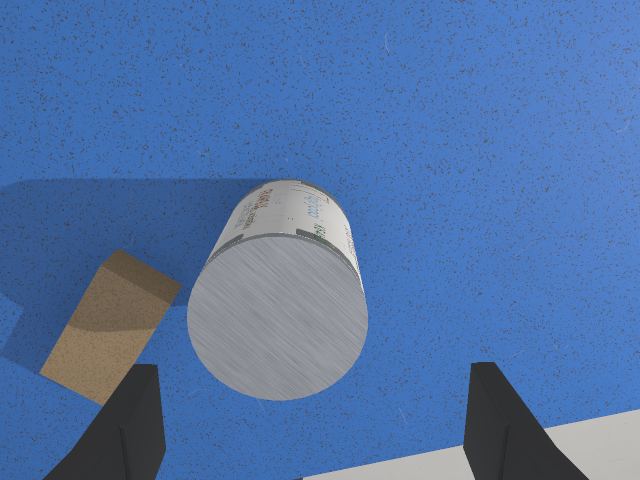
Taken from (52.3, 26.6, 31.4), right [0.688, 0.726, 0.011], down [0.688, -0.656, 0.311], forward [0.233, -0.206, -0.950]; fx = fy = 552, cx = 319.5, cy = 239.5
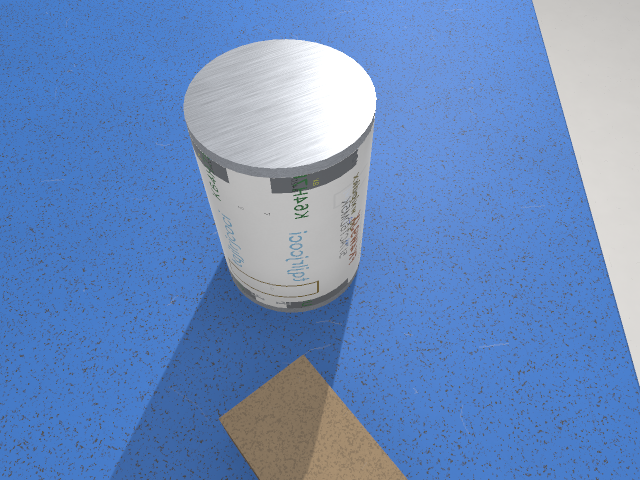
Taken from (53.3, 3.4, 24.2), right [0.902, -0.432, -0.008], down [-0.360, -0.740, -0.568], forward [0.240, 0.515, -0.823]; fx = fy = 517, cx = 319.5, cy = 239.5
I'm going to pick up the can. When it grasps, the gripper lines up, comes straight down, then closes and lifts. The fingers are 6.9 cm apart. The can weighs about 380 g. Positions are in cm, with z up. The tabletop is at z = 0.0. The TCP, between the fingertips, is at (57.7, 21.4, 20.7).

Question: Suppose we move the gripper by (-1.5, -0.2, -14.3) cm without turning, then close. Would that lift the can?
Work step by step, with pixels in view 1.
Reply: Open fingertips: (214, 206) and (361, 205)
Their height above the table: 6.4 cm
Way in: clear.
The fingers overlap it by 4.6 cm from their tips.
They meet a corner or a slope.
That's too steep for friction to hold.
Answer: No.
